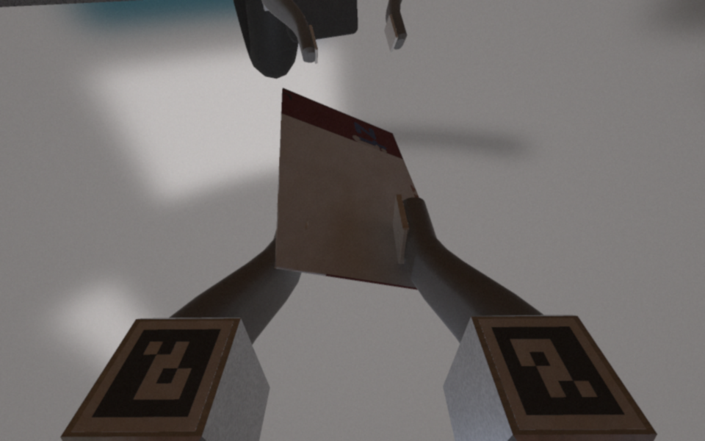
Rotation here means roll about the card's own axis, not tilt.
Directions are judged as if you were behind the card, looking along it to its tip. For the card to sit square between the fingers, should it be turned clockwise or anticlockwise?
Anticlockwise
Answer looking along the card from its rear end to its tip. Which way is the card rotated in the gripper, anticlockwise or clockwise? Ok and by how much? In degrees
28° clockwise
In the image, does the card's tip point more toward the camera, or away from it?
Away
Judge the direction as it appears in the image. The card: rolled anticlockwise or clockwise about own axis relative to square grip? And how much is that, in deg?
28° clockwise
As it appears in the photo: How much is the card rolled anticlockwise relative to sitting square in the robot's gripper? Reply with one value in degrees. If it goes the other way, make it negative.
-28
